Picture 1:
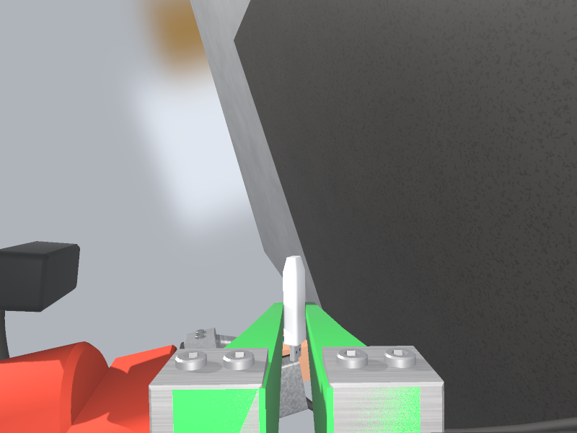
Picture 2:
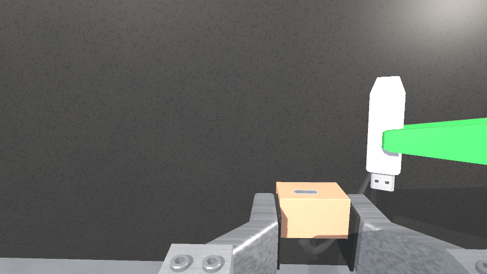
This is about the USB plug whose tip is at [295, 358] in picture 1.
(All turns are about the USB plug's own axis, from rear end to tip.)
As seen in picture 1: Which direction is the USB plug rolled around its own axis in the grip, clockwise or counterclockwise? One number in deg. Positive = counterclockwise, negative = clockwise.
-23.2

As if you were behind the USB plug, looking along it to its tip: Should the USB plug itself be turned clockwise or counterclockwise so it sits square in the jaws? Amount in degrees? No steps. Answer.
counterclockwise, 23.2°

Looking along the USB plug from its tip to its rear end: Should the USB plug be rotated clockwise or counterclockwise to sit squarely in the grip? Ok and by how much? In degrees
clockwise, 23.2°

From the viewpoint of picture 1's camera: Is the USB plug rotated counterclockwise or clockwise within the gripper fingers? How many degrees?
clockwise, 23.2°
